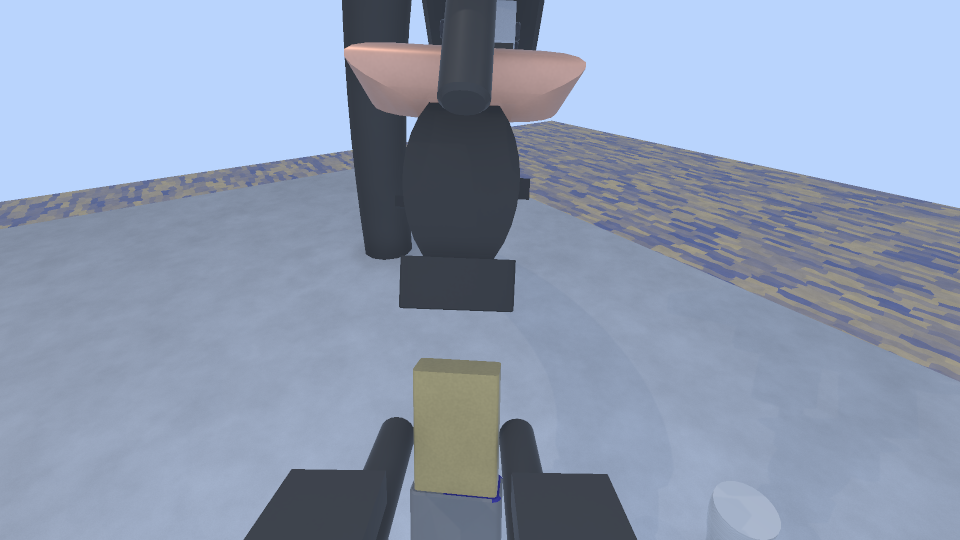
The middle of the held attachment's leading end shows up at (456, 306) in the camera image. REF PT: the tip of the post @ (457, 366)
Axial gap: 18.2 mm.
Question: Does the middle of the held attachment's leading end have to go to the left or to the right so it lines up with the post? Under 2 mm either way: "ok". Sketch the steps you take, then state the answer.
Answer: Leading end at (456, 306), post at (457, 366)
Gap along the axis ≈ 18.2 mm
Pushed straight on, it lands at (456, 371)
Its miss has a component of 1.4 px to the left
Scale that way ≈ 3.61 px/mm
Offset = 1.4 / 3.61 = 0.4 mm
So: ok
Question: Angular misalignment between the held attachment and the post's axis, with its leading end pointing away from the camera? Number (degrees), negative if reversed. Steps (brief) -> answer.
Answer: If it were straight, the held attachment would be seen about 76° from end-on
It's seen about 83° from end-on
Its rear end leans 83 - 76 = 7° further from the camera, so its leading end points nearer to the camera
So: -7
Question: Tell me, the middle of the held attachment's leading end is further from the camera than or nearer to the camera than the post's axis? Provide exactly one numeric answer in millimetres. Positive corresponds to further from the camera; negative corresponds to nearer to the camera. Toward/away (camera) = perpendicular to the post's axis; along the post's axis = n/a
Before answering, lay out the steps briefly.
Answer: Leading end at (456, 306), post at (457, 366)
Gap along the axis ≈ 18.2 mm
Pushed straight on, it lands at (456, 371)
Its miss has a component of 5.3 px nearer to the camera
Scale that way ≈ 1.4 px/mm
Offset = 5.3 / 1.4 = 3.8 mm
So: -3.8
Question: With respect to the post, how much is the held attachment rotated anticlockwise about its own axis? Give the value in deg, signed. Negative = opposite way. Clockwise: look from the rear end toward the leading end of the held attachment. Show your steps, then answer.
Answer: Across its leading end, its midline runs from (402, 304) to (510, 308)
Matched to the post, that would run from (404, 303) to (510, 309)
So it's rolled about 8° anticlockwise
So: 8
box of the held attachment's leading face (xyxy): [398, 301, 514, 312]
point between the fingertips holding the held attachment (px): (466, 157)
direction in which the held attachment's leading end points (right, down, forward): [-0.04, 1.00, 0.04]
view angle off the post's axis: 68°
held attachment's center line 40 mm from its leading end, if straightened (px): (457, 150)
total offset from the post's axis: 3.8 mm
